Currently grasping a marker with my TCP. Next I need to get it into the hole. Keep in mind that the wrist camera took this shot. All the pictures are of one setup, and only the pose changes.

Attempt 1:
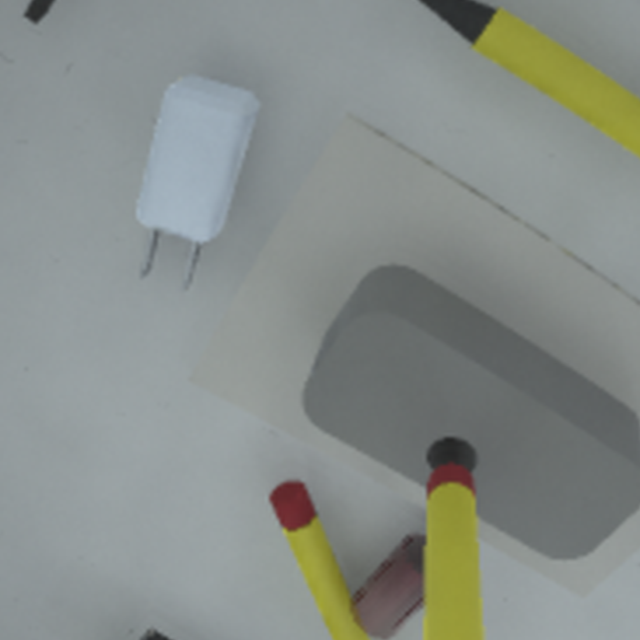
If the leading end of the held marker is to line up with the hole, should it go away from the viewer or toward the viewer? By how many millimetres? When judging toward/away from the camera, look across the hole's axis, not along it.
toward, 2.1 mm
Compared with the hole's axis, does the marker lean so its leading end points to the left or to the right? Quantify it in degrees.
left, 4°
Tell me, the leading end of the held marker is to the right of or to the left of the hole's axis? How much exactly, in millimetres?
right, 0.6 mm
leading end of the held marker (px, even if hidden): (450, 483)
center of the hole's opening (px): (452, 458)

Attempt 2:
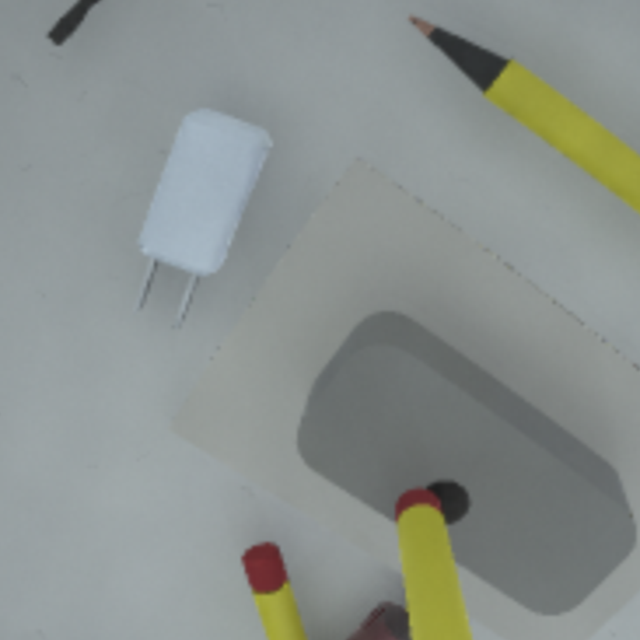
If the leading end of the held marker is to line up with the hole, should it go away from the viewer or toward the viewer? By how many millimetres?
toward, 1.4 mm
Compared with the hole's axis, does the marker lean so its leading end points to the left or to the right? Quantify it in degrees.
left, 5°
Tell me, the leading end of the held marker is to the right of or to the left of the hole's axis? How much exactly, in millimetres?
left, 7.4 mm
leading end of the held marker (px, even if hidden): (417, 508)
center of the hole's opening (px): (444, 502)
